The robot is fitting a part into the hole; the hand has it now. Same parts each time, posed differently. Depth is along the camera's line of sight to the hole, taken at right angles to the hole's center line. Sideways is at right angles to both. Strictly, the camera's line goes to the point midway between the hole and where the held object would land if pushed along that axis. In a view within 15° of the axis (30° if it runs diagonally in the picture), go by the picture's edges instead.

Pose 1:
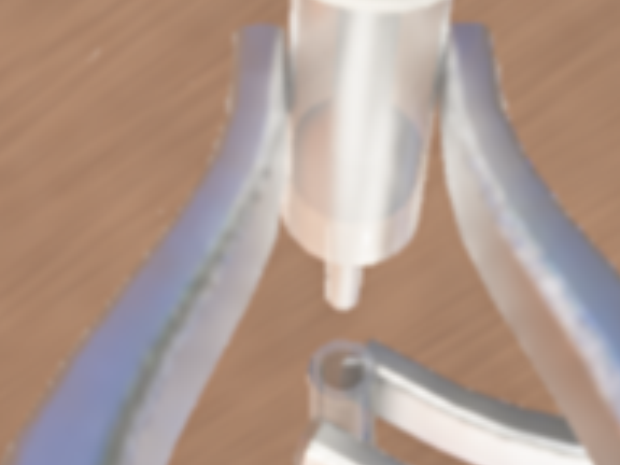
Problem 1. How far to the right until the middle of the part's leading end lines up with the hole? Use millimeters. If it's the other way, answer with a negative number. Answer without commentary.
0

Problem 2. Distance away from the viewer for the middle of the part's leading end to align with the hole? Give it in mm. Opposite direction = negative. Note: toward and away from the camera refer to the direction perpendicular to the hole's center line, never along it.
0

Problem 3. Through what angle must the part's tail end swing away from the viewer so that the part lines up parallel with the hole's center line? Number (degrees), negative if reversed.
0

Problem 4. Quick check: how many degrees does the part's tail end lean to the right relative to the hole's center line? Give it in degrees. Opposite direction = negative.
3

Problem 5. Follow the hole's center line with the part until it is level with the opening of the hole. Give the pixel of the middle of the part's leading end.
(342, 371)

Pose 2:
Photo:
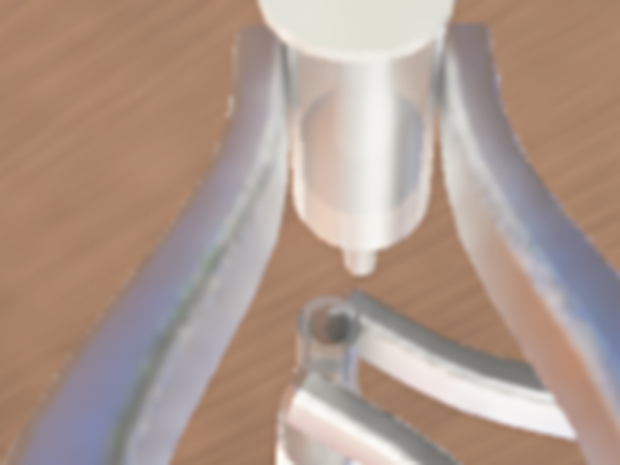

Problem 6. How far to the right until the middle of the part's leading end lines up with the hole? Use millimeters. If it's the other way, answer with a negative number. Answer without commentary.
-4

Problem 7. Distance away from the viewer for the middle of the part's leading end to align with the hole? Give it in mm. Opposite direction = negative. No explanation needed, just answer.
2

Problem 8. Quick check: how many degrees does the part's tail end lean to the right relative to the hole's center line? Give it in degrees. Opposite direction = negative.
-2

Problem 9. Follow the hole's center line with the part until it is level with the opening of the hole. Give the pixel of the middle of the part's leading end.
(352, 341)

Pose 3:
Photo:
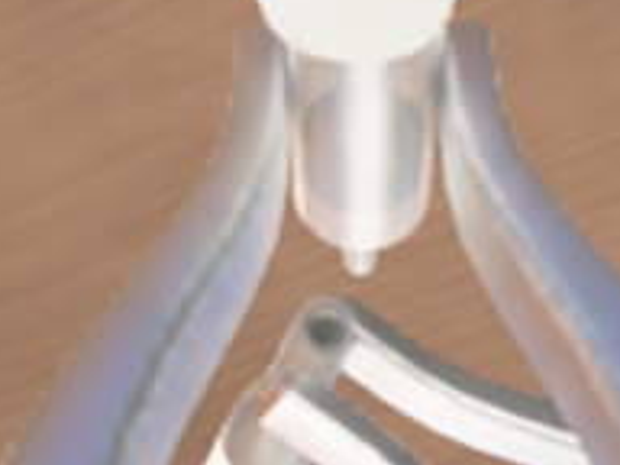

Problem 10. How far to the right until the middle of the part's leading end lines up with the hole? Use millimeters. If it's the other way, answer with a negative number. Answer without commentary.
0

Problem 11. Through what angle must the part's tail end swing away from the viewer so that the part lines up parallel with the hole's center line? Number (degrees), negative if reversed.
8

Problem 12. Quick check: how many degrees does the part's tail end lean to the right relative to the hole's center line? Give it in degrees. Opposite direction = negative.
-12

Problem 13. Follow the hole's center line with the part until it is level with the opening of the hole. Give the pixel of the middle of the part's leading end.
(327, 325)

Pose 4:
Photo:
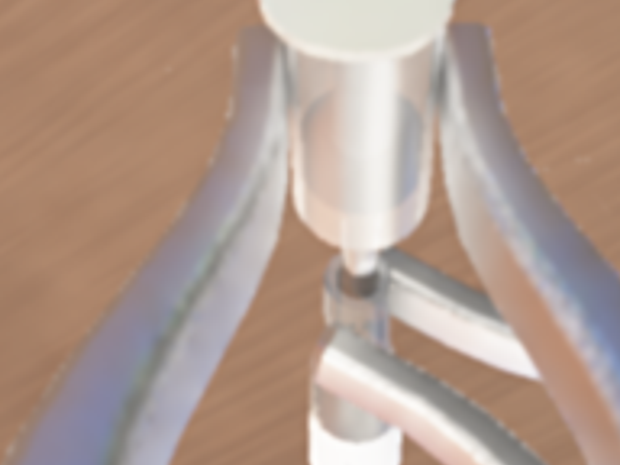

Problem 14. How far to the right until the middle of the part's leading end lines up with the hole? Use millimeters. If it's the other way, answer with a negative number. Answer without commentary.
0

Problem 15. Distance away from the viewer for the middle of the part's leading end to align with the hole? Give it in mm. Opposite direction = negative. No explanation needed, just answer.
3

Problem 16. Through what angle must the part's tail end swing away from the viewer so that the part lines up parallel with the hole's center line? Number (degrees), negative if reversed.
0

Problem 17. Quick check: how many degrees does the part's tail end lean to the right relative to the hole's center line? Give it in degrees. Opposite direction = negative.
0

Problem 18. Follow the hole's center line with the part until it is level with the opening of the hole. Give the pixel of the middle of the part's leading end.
(359, 297)

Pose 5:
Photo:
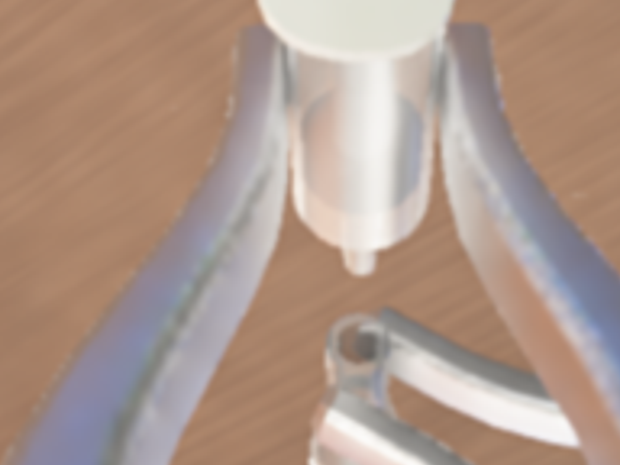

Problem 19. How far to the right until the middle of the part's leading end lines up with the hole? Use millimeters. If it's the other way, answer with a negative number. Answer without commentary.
0

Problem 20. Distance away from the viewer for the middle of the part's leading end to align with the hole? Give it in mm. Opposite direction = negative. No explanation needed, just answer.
0

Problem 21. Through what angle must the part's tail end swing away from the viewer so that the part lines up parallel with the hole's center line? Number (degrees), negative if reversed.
0

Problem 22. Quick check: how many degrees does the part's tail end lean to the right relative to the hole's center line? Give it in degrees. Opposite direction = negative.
0

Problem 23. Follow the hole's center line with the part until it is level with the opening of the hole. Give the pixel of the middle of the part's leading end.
(358, 343)

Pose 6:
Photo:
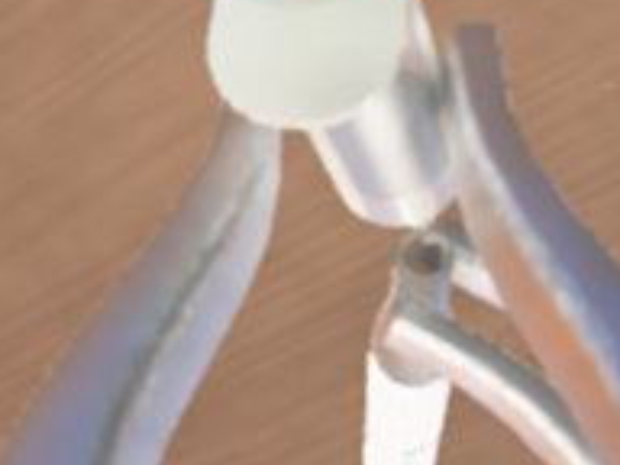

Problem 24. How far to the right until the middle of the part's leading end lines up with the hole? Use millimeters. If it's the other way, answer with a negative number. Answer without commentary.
1

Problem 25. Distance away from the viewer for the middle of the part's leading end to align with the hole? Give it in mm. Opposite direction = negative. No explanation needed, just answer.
7

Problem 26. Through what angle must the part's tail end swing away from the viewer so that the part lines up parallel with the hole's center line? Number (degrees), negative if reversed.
5

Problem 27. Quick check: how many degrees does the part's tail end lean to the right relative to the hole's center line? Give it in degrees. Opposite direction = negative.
-10

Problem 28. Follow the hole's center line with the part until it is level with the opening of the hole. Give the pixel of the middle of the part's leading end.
(411, 293)

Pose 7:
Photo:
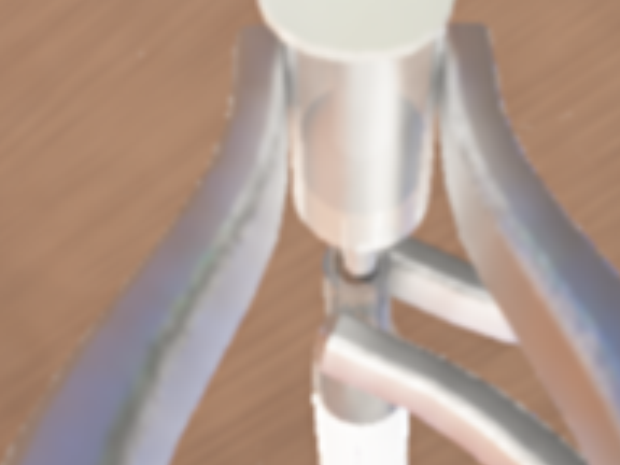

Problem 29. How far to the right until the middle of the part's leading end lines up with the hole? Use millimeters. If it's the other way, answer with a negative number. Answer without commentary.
0

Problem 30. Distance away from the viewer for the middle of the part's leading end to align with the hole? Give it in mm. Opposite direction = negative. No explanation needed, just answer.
3

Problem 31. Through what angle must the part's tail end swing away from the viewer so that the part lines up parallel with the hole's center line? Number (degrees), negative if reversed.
-2

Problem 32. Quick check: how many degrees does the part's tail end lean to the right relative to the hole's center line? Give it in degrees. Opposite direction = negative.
1

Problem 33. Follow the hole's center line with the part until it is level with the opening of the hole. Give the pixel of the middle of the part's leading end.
(360, 283)

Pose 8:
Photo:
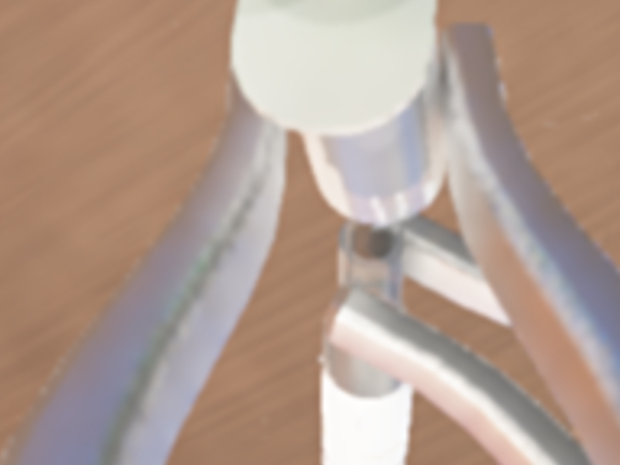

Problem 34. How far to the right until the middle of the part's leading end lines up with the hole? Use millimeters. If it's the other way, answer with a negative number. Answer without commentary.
-2

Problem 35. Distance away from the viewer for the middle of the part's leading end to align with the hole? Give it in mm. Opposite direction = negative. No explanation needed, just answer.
0

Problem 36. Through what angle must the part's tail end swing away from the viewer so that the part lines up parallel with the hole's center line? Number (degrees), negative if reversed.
9

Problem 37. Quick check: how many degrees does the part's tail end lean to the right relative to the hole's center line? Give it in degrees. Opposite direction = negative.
-5

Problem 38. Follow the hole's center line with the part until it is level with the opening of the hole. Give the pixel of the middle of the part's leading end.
(388, 239)
